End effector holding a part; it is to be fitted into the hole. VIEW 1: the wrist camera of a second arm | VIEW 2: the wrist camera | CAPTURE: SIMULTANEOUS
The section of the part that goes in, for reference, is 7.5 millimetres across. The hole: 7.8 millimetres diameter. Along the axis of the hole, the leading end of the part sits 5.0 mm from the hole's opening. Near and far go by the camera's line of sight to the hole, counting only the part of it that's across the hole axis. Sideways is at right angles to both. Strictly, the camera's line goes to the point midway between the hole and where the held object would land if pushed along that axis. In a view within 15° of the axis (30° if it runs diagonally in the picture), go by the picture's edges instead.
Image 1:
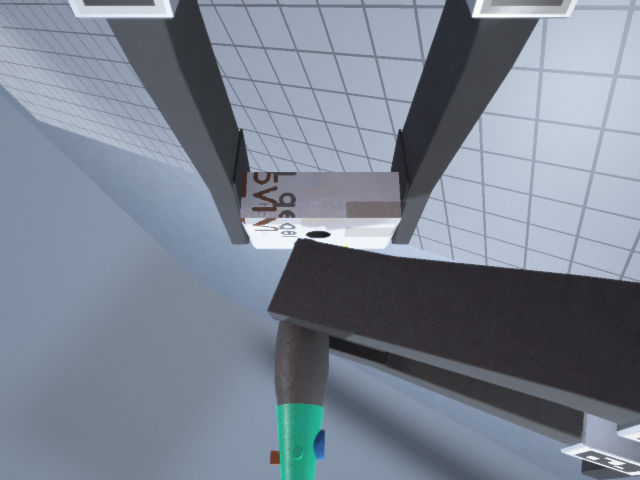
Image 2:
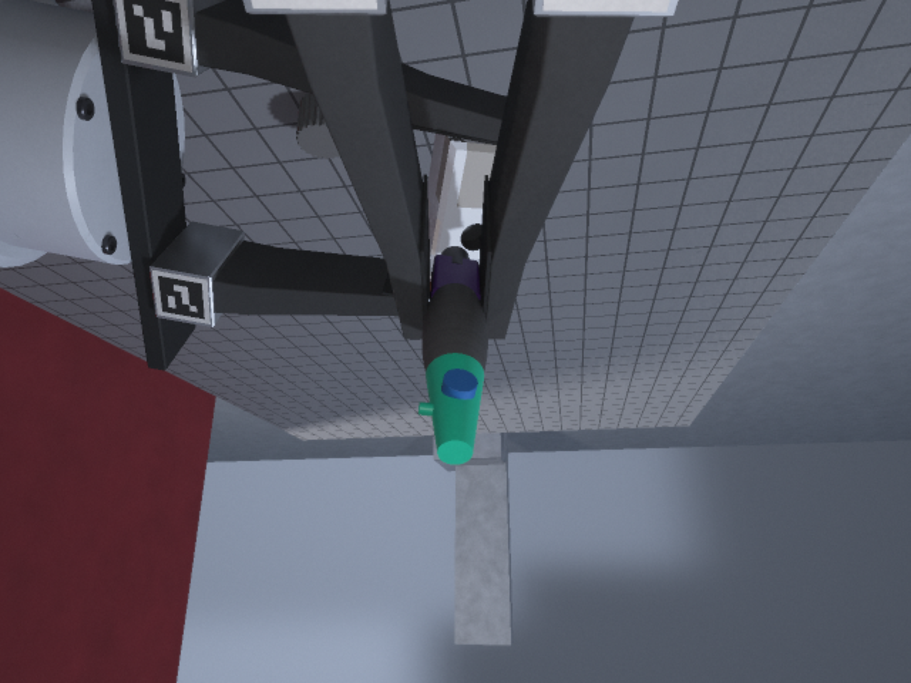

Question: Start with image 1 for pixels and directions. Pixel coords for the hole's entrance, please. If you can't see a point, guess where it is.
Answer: (318, 234)
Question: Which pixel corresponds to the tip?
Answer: (306, 244)
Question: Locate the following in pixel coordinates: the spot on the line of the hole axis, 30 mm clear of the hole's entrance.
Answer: (318, 333)
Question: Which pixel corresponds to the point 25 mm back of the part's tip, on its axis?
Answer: (303, 326)
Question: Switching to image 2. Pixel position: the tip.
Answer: (454, 258)
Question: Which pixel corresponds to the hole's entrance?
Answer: (475, 237)
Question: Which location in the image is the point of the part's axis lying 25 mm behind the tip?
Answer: (454, 315)
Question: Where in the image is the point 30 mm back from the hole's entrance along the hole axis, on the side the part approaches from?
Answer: (508, 303)
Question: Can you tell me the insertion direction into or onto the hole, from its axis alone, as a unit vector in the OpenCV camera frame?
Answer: [-0.22, -0.62, 0.76]
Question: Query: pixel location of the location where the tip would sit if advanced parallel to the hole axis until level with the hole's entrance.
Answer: (450, 248)
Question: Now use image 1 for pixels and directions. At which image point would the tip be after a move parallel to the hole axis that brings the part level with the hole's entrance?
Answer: (306, 228)
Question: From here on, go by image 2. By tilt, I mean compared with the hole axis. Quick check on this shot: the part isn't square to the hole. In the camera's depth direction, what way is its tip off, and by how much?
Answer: Away from the camera, 5.8°
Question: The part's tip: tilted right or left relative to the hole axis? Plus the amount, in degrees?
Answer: 11.2° right
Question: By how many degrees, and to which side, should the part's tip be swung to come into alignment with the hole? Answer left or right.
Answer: 11.2 degrees, left
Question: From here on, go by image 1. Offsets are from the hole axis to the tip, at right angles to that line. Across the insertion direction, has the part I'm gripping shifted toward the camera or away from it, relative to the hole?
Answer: It has shifted toward the camera.
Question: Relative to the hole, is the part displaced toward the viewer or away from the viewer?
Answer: Toward the viewer
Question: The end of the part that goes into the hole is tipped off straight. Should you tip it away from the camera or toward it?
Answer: toward
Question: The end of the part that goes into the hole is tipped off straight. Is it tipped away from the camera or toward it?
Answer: away
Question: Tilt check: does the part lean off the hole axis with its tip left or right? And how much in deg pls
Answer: 1.3° right
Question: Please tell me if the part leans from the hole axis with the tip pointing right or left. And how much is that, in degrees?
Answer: 1.3° right
